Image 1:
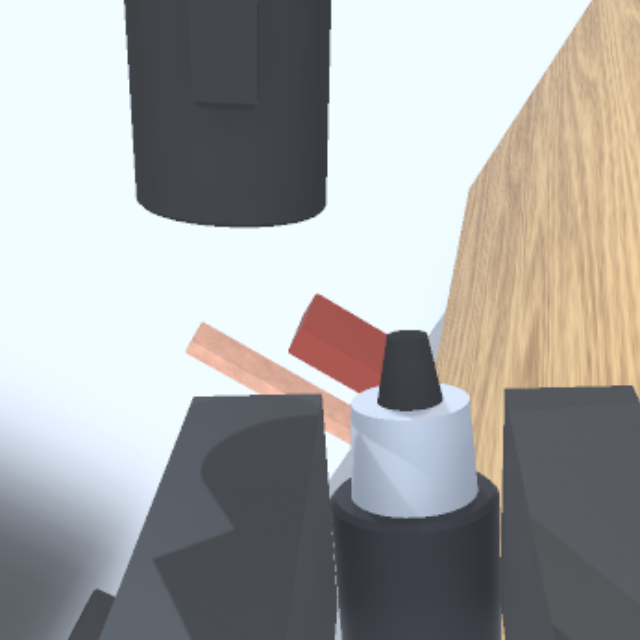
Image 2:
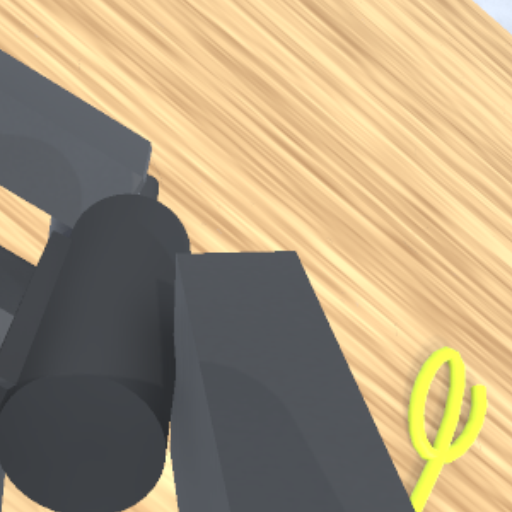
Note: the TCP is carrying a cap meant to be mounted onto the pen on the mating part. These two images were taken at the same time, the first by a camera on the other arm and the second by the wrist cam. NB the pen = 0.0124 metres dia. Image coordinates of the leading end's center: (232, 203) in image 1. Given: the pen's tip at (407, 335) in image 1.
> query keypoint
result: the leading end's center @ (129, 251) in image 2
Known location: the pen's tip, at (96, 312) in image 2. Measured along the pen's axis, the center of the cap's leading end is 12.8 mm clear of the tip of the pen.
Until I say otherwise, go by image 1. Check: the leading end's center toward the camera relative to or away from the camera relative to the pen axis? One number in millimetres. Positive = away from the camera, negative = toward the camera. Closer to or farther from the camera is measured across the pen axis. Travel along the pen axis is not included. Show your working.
Image 1: leading end at (232, 203), pen at (407, 335)
Image 2: leading end at (129, 251), pen at (96, 312)
Let g be the gap along the axis, d the offset away from image 1's camera, and s the offset to the right in image 1
s ≈ -14.2 mm
In image 1 it looks 11.5 mm out along the axis: 0.96 g + 0.26 d + 0.02 s = 11.5
In image 2 it looks 4.2 mm across the axis (right is positive): 0.9 d - 0.43 s = 4.2
Solving: g = 12.8 mm, d = -2.1 mm
Answer: -2.1

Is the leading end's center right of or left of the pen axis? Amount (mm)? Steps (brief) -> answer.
Leading end at (232, 203), pen at (407, 335)
Gap along the axis ≈ 12.8 mm
Pushed straight on, it lands at (249, 352)
Its miss has a component of 158.4 px left
Scale that way ≈ 11.14 px/mm
Offset = 158.4 / 11.14 = 14.2 mm
Answer: Left, 14.2 mm

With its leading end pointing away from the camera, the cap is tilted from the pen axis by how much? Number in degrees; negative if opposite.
5

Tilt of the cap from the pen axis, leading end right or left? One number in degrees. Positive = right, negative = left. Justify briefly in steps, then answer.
Leading end at (232, 203)
10 mm back along its center line: (230, 74)
If it were straight, that would be at (217, 73)
The difference has a component of 13.1 px right
At about 12.75 px/mm, that's 13.1 / 12.75 = 1.0 mm
Its back end leans asin(1.0 / 10) = 6° that way, so its leading end points left
Answer: -6
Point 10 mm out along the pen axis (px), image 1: (401, 222)
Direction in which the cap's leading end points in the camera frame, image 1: [-0.07, 0.86, 0.51]
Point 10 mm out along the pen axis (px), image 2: (96, 341)
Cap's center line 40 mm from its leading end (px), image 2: (87, 417)
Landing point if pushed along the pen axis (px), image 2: (126, 220)

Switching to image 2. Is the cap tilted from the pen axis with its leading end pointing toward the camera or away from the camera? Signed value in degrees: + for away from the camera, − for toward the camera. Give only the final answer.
-3

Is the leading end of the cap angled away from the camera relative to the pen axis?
No
